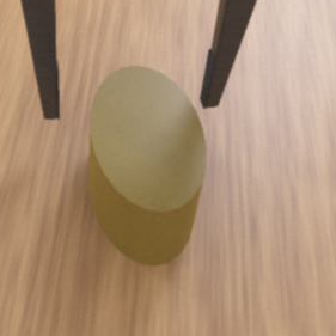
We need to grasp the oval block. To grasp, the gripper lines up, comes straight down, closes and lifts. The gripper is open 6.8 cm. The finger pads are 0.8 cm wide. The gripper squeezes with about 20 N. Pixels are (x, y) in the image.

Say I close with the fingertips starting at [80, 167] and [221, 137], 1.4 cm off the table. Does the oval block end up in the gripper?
Yes
